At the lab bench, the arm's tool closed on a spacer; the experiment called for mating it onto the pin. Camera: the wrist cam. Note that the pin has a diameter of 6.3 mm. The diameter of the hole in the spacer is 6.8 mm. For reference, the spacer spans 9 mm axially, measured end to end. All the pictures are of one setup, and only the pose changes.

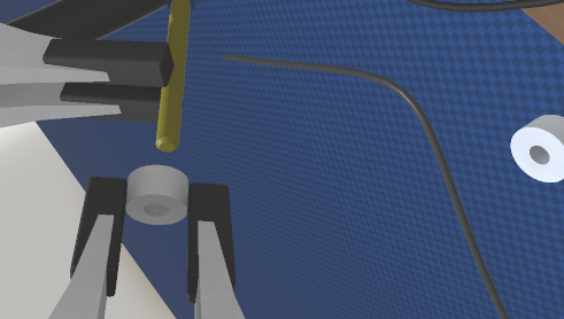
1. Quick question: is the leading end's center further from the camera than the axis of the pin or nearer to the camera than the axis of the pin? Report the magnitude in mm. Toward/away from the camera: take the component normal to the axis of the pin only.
3 mm further

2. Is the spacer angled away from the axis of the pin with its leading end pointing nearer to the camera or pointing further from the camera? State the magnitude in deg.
3.4 degrees nearer

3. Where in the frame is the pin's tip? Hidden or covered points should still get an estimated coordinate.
[166, 147]

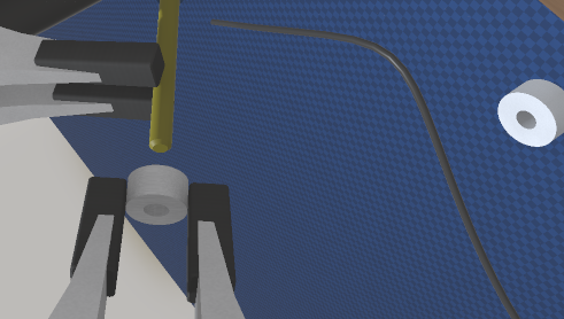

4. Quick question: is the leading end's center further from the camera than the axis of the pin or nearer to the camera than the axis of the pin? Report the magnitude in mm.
0 mm

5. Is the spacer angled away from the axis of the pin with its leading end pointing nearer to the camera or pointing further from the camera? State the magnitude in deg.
0.0 degrees

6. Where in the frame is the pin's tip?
[160, 148]

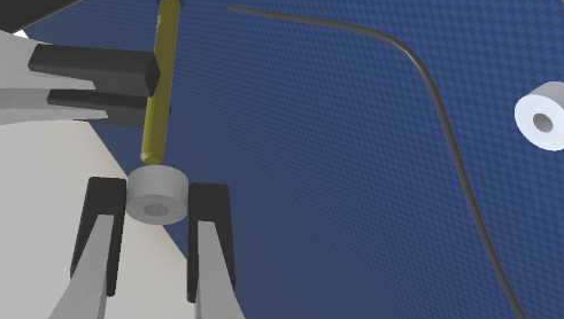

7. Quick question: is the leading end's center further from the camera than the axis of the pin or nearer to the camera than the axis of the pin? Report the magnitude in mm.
1 mm further

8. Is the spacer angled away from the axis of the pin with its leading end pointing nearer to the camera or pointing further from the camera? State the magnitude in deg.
2.0 degrees further

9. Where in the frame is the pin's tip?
[151, 161]

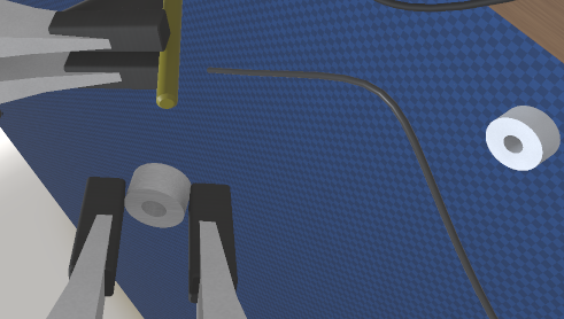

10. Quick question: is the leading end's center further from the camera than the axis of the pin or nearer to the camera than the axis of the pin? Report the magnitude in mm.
0 mm

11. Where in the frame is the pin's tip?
[166, 103]

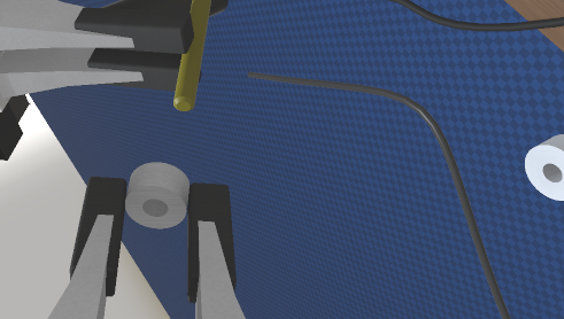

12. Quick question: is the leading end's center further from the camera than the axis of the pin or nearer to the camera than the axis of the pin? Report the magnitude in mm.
1 mm nearer

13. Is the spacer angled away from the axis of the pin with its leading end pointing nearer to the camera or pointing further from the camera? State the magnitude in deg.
7.1 degrees further

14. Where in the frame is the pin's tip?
[183, 106]

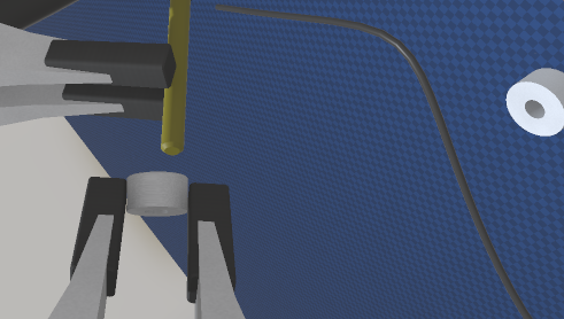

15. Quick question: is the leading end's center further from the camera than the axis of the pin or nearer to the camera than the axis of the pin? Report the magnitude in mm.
1 mm nearer

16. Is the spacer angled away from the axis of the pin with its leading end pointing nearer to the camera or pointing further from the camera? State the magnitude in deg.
18.5 degrees nearer

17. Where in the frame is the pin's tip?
[172, 151]

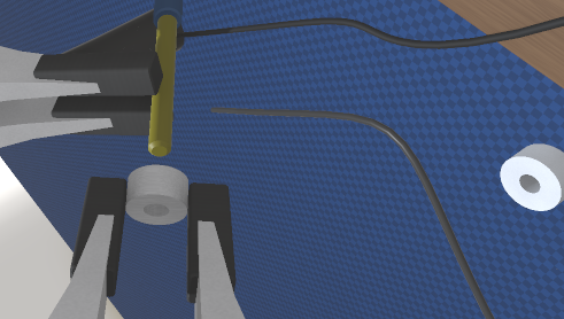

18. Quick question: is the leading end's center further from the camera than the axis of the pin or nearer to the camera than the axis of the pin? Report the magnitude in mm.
3 mm further

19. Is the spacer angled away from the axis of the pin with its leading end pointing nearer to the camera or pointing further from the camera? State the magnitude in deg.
9.1 degrees nearer

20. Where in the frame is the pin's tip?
[159, 151]

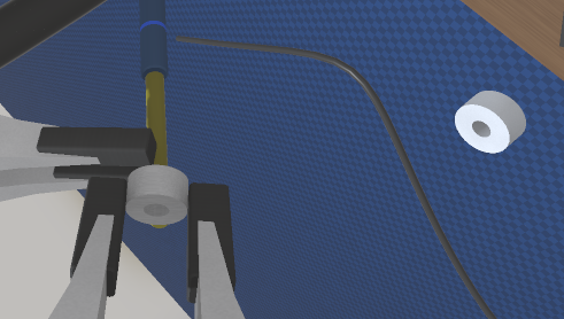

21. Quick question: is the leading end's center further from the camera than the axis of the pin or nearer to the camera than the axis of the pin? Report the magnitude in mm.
27 mm nearer

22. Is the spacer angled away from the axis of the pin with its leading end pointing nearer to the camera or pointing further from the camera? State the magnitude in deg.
0.9 degrees further

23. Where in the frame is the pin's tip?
[159, 225]
